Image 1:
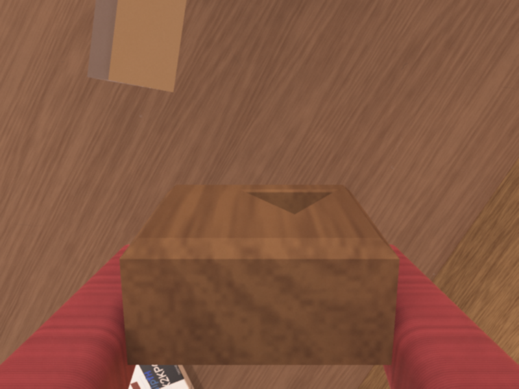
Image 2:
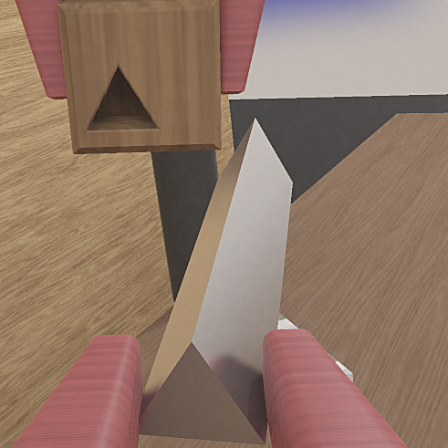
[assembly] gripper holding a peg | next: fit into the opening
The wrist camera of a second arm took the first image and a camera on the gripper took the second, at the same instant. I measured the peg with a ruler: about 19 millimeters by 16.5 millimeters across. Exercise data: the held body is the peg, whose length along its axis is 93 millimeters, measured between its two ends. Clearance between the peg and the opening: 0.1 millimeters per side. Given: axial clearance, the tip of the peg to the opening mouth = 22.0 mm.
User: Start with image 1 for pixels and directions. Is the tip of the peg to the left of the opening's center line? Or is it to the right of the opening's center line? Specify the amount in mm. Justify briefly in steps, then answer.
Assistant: Tip at (123, 83), opening at (290, 196)
Gap along the axis ≈ 22.0 mm
Pushed straight in, it lands at (130, 185)
Its miss has a component of 159.1 px left
Scale that way ≈ 4.77 px/mm
Offset = 159.1 / 4.77 = 33.4 mm
So: left, 33.4 mm
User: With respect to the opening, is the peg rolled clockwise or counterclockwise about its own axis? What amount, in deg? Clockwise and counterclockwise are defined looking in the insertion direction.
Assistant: 0 degrees
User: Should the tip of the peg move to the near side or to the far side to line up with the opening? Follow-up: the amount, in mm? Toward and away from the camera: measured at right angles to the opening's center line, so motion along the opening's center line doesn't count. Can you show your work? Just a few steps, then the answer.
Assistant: Image 1: tip at (123, 83), opening at (290, 196)
Image 2: tip at (254, 160), opening at (120, 109)
Let g be the gap along the axis, d the offset away from image 1's camera, and s the offset to the right in image 1
s ≈ -33.4 mm
In image 1 it looks 23.1 mm out along the axis: 0.97 g + 0.25 d + 0.04 s = 23.1
In image 2 it looks -2.8 mm out along the axis: 0.22 g + 0.81 d + 0.54 s = -2.8
Solving: g = 21.9 mm, d = 12.9 mm
So: near side, 12.9 mm
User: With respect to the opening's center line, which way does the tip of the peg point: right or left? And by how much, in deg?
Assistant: left, 10 degrees
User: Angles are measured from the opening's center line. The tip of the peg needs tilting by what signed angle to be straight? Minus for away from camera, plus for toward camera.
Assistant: -4°
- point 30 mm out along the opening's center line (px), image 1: (293, 41)
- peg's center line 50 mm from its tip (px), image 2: (231, 256)
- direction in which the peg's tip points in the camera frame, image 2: [0.15, -0.50, 0.86]
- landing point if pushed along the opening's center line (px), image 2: (248, 139)
